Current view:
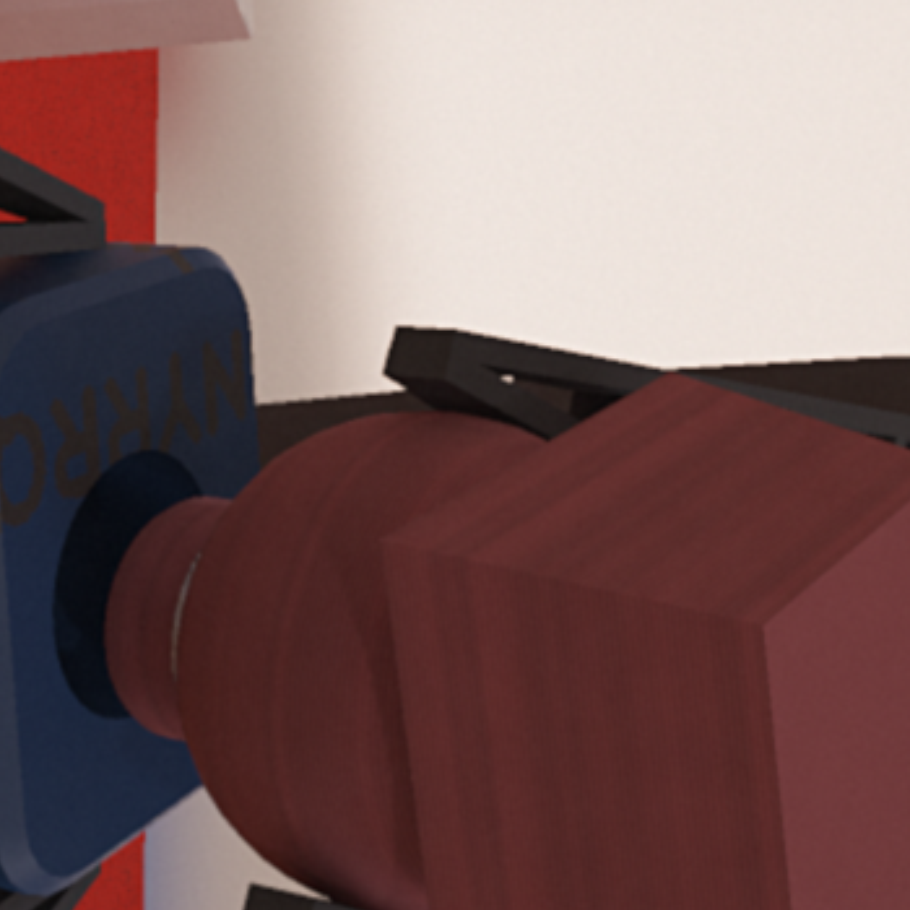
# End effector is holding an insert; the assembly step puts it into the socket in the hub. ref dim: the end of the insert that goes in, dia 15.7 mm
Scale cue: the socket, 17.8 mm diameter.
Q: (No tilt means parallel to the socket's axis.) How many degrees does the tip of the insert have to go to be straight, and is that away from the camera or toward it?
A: 8°, toward the camera

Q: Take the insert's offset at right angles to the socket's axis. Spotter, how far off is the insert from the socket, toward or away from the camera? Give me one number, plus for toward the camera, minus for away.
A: -1.1 mm

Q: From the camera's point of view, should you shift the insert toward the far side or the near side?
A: The near side

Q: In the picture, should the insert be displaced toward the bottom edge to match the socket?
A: No
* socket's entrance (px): x=137, y=583
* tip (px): x=186, y=615
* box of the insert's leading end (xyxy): [105, 502, 260, 729]
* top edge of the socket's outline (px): x=161, y=451
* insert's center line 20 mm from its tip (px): x=429, y=658
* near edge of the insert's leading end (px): x=108, y=603
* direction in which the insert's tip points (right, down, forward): [-0.80, 0.00, 0.60]
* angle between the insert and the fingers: 90°
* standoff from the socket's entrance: 3.5 mm
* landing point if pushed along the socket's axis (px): x=142, y=608
